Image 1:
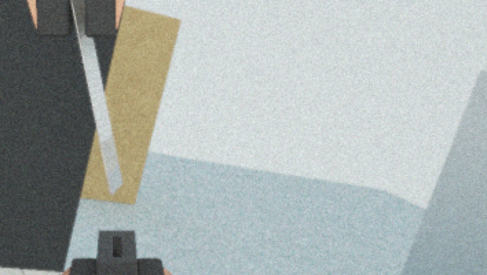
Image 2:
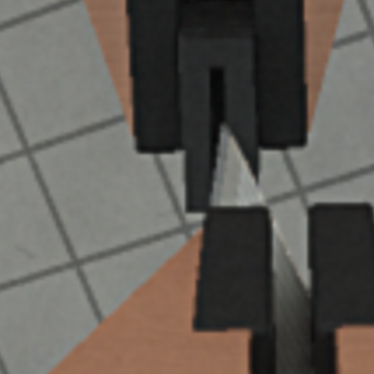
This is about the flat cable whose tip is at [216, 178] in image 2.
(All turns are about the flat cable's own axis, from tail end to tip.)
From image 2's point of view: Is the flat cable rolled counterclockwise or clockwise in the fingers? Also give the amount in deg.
10° clockwise
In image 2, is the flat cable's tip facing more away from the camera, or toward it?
away
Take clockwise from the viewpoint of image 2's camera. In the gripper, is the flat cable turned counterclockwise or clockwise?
clockwise
